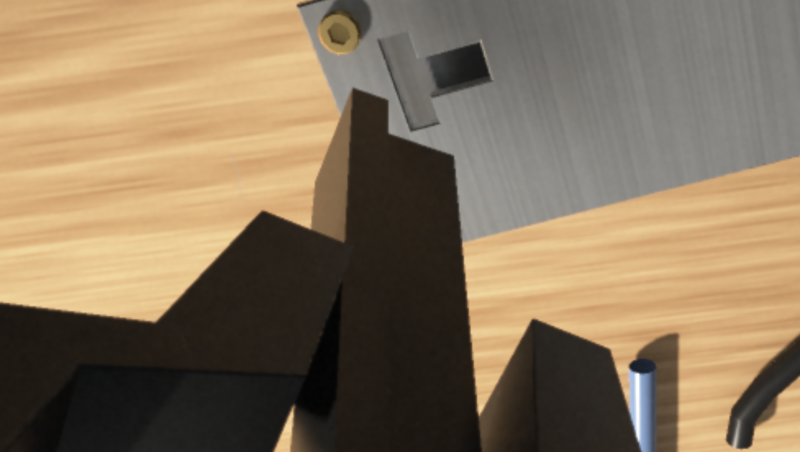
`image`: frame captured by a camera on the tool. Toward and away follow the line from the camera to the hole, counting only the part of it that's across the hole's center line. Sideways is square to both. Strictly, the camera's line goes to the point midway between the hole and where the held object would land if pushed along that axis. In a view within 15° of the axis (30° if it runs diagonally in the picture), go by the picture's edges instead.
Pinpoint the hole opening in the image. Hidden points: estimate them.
[440, 73]
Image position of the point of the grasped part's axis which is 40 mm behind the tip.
[392, 387]
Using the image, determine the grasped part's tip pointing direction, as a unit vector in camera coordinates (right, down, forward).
[-0.14, -0.70, 0.70]
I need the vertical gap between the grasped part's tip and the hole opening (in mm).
35.1 mm
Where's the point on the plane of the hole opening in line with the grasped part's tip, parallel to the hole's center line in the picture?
[416, 81]
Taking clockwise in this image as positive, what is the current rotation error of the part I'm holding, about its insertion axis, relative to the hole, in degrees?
+40.8°
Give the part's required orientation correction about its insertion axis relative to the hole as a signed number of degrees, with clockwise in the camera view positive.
-40.8°
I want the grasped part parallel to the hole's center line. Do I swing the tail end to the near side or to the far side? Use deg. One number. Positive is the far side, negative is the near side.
-12.4
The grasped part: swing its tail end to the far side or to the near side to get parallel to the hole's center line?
Near side
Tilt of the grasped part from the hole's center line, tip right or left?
Left
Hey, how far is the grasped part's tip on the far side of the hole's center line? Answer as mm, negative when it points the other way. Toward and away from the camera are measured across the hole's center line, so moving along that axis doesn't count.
2.6
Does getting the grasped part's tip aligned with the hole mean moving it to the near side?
Yes
